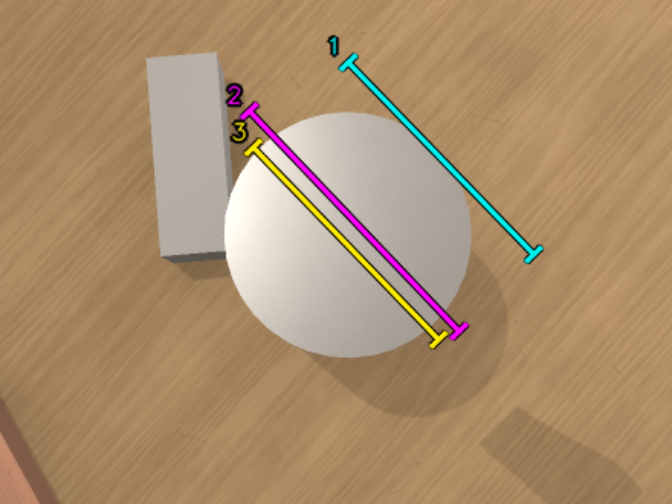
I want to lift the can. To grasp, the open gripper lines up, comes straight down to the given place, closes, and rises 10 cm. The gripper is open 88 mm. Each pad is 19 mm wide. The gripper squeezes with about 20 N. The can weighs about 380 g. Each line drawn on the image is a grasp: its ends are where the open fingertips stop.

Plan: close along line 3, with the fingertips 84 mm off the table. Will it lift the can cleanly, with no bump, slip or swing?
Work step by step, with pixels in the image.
Open fingertips: (253, 147) and (438, 339)
Way in: clear.
The fingers overlap it by 26 mm from their tips.
Width at the pads: 73 mm
Once gripped, the pads press on it head-on.
Weight: about 380 g
Center of mass: (340, 251), 1 mm horizontally from the middle of where it's gripped
The pads can hold that.
Answer: Yes
